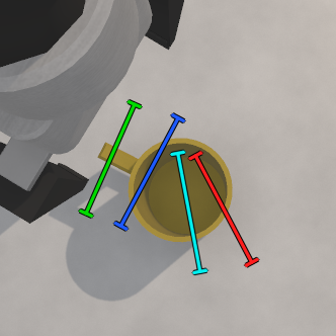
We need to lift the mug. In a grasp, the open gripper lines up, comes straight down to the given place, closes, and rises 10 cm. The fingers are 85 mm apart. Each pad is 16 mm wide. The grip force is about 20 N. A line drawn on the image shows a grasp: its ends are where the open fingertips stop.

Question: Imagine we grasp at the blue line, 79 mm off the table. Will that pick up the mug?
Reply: Yes.
